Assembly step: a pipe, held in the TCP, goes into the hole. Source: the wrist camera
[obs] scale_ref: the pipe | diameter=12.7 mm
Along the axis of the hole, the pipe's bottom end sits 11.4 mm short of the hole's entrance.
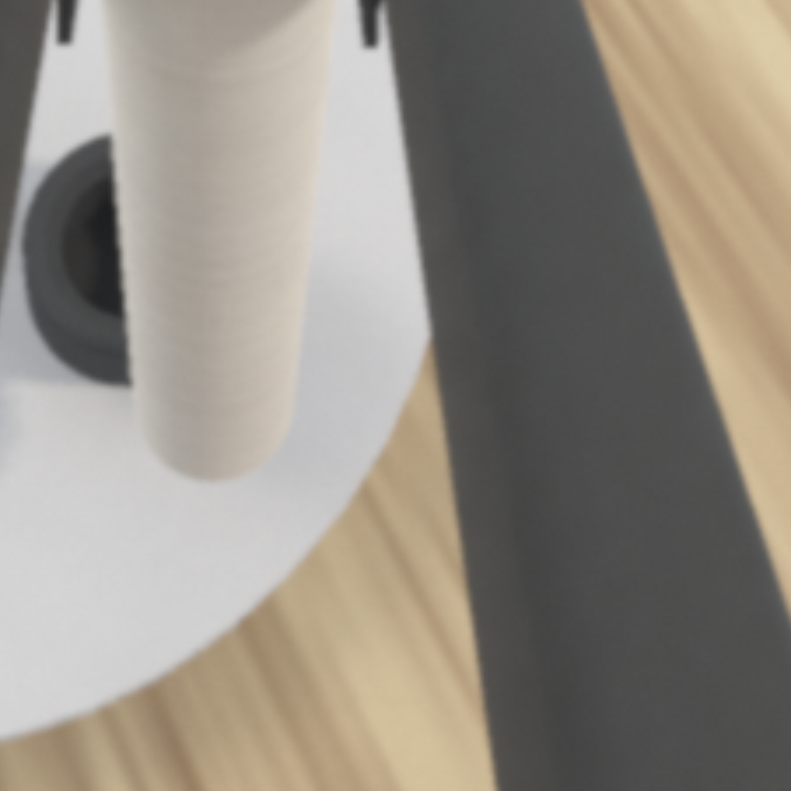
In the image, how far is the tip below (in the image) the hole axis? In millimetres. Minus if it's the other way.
15
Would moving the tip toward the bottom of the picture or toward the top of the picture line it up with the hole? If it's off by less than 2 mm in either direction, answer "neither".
up
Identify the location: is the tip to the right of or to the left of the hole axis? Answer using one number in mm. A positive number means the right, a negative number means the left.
7
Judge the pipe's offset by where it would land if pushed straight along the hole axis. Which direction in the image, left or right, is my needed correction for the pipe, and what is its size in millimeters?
Left, 7 mm
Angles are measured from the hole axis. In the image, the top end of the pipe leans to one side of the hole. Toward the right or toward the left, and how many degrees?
Toward the left, 3°
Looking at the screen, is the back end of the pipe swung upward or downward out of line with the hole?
upward
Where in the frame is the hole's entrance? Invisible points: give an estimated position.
(133, 239)
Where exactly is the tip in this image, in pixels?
(214, 397)
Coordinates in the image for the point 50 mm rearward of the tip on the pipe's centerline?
(217, 100)
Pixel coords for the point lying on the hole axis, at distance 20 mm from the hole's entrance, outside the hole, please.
(139, 173)
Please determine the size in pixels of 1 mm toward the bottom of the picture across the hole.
11.5
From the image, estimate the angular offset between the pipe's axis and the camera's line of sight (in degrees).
19°
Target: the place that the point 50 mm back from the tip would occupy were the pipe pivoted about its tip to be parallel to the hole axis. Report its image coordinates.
(268, 229)
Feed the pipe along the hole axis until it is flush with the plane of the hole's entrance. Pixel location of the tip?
(205, 423)
